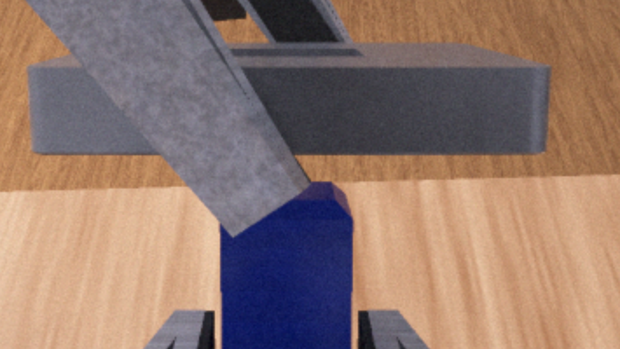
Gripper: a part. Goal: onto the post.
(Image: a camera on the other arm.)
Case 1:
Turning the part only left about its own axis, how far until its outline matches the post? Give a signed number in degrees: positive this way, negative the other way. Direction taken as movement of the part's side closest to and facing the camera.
0

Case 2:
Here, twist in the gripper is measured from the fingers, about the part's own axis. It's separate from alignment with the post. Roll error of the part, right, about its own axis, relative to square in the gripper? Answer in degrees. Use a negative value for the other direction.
13

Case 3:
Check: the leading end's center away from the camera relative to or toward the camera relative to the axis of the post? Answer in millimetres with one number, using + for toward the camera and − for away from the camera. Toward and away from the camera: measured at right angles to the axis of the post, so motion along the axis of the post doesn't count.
0

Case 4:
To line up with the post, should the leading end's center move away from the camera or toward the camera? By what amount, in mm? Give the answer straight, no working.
0 mm

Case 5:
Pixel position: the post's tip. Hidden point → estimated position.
(286, 189)

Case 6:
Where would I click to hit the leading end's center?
(288, 122)

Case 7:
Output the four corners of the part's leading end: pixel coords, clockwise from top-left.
(25, 155), (115, 101), (461, 101), (553, 156)

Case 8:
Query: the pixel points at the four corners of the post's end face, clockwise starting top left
(241, 181), (331, 181), (335, 199), (237, 199)

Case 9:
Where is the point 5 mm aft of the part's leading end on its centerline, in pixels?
(288, 81)

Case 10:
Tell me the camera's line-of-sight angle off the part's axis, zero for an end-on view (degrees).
83°

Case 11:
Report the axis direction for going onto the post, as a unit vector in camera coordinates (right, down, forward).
[0.00, 0.98, 0.21]

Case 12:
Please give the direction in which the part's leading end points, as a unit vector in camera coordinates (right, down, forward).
[0.00, 0.98, 0.21]

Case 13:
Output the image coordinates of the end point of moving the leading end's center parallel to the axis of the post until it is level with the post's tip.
(288, 189)

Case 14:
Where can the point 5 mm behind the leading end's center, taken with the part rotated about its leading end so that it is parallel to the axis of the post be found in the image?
(288, 81)
